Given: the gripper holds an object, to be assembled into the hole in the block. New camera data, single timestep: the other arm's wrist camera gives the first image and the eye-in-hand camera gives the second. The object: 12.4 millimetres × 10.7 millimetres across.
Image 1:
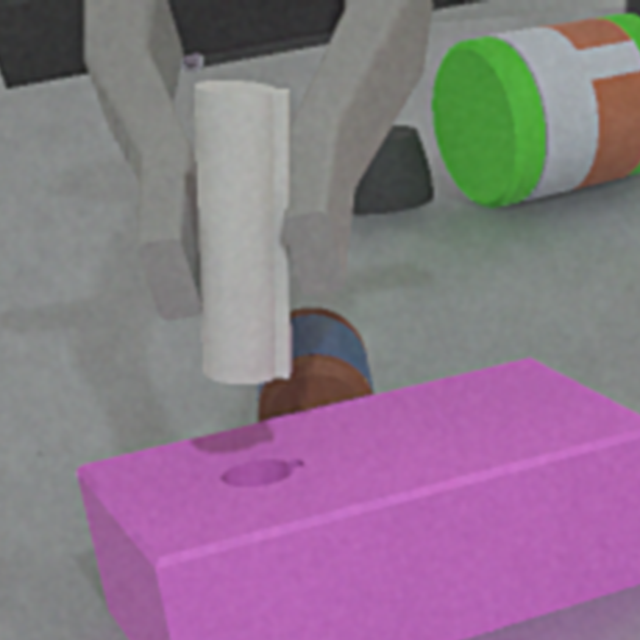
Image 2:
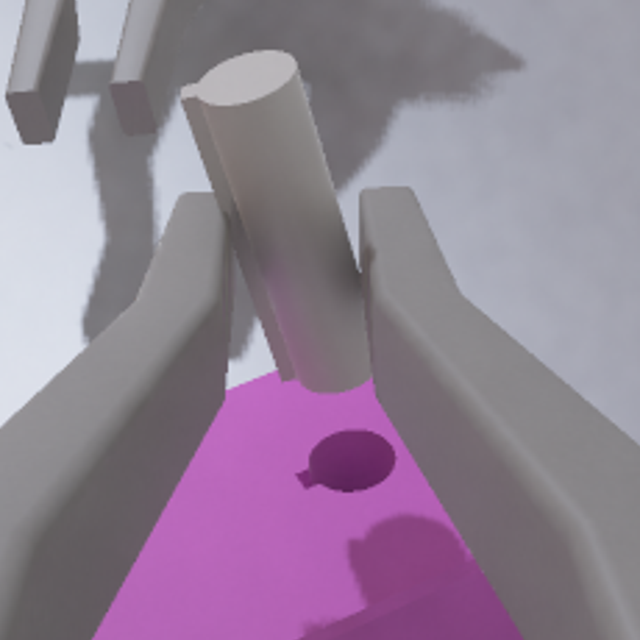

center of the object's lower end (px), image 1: (240, 372)
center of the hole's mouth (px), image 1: (257, 473)
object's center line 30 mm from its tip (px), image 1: (236, 161)
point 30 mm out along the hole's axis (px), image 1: (224, 276)
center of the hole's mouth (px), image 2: (352, 460)
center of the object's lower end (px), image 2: (339, 362)
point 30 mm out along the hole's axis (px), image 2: (327, 267)
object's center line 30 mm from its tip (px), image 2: (271, 153)
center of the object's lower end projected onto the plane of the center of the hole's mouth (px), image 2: (352, 460)
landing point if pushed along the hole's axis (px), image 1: (257, 473)
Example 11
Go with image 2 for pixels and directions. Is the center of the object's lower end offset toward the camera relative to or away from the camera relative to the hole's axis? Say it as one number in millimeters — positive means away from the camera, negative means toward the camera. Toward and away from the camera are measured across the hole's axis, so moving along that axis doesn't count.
0.0
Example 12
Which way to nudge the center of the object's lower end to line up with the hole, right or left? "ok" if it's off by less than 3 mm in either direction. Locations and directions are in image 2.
ok
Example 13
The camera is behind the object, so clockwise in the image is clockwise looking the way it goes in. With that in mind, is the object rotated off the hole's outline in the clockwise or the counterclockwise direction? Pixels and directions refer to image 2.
It's rotated off in the clockwise direction.
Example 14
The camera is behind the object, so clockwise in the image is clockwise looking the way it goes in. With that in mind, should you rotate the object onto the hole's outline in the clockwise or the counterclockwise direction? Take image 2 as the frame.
Rotate it in the counterclockwise direction.
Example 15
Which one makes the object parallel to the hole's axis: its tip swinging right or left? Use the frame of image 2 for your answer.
left
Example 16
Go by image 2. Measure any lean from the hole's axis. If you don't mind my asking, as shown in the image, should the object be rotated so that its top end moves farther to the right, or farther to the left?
Its top end should move 8° farther to the right.
